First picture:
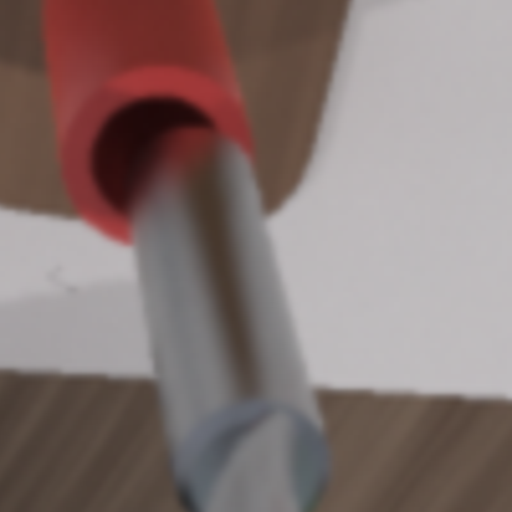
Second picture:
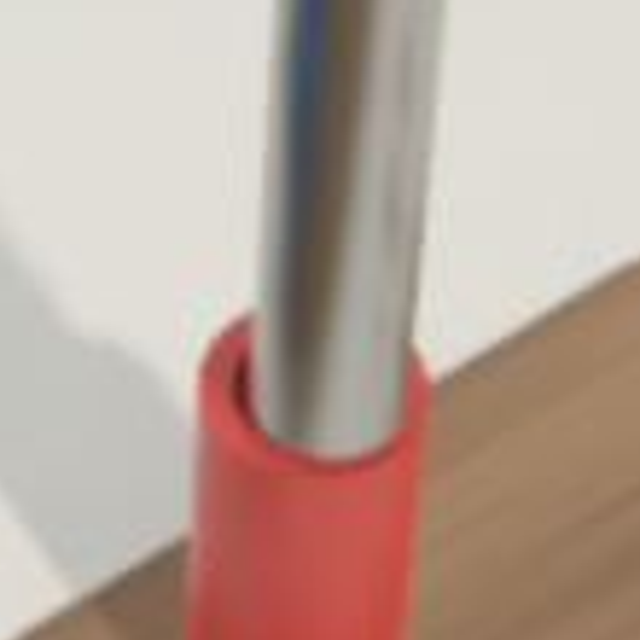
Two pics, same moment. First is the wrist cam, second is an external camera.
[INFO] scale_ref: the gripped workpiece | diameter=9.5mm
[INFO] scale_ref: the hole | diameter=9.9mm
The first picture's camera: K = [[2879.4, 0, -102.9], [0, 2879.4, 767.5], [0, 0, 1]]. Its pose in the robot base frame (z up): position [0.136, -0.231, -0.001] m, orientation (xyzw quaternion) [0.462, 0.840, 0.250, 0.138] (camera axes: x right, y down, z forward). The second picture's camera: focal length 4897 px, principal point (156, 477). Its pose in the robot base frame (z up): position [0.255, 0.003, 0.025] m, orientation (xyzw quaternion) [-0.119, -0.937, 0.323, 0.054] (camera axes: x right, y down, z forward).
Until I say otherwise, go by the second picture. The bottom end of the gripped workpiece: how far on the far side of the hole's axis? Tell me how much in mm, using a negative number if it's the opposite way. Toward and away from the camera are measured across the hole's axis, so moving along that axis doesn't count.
-2
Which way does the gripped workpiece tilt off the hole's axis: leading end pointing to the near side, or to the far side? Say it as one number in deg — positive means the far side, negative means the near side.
0
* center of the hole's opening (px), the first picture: (157, 159)
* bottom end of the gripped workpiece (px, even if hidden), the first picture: (188, 184)
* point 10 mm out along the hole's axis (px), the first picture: (167, 211)
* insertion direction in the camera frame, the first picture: [0.00, -0.55, 0.84]
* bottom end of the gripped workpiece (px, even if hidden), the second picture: (327, 405)
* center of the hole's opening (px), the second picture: (313, 386)
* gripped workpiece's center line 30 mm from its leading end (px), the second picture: (355, 59)
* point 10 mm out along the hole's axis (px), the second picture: (322, 278)
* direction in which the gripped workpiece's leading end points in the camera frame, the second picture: [-0.02, 0.62, 0.79]
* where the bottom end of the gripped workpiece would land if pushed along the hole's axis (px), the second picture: (326, 419)
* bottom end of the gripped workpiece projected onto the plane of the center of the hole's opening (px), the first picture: (186, 177)
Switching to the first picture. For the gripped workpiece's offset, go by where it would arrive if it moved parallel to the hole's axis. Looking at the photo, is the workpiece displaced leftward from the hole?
No
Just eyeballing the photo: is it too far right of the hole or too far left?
It's too far right.
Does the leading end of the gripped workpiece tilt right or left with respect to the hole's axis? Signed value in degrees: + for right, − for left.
0
